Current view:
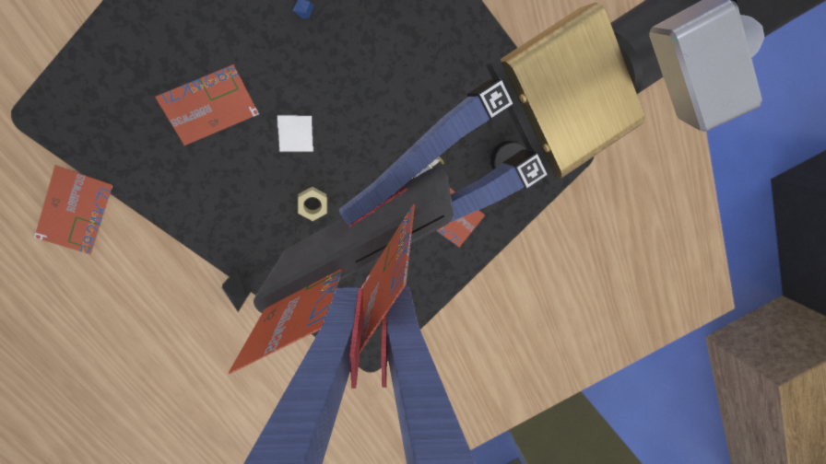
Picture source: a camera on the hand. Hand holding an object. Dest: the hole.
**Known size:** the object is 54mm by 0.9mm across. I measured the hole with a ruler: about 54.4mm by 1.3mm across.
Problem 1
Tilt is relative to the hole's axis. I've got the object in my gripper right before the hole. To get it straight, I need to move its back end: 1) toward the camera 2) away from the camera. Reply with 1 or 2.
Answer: 2

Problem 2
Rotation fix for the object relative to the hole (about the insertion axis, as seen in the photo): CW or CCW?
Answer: CW

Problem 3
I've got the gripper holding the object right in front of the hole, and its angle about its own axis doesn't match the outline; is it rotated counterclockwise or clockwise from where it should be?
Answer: It's rotated 29° counterclockwise from where it should be.

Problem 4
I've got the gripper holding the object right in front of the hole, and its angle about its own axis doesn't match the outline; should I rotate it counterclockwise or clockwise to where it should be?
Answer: Rotate it 29° clockwise.

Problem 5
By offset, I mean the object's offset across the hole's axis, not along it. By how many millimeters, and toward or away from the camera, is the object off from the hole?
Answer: 4.0 mm away from the camera.

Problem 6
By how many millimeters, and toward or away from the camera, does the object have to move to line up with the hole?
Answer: 4.0 mm toward the camera.

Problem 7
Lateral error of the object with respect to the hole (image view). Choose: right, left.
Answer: Left

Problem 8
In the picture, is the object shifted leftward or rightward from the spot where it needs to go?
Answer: It's shifted leftward.

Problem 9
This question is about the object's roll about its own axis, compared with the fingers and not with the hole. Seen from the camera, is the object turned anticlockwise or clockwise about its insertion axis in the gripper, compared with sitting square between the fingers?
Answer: Clockwise
